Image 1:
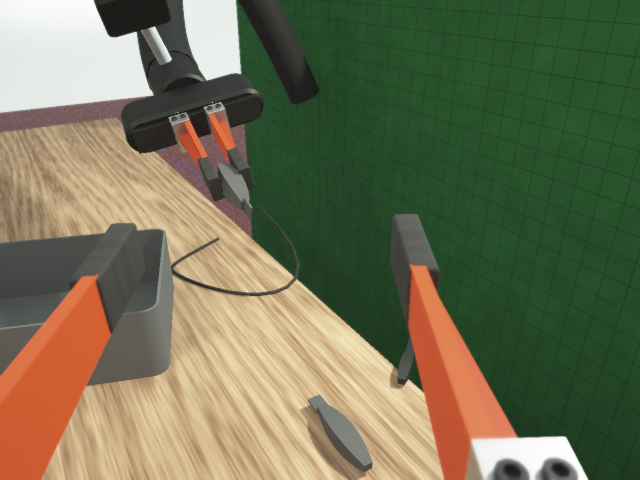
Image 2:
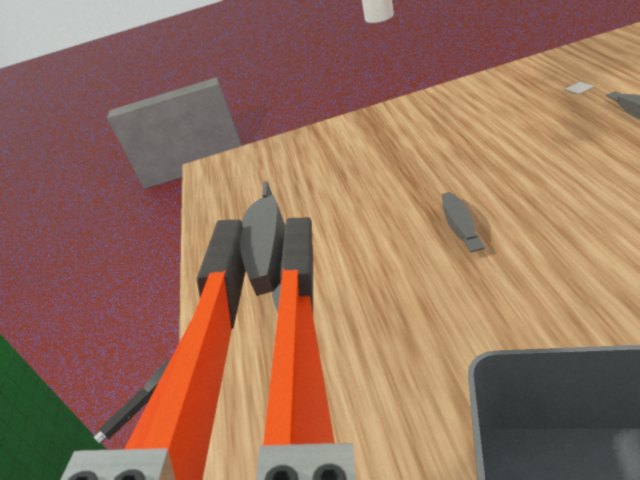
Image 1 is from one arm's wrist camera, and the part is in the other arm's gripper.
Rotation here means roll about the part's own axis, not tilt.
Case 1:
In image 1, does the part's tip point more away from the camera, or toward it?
toward
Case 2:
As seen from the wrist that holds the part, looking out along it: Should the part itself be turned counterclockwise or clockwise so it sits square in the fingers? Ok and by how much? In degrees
clockwise, 15 degrees
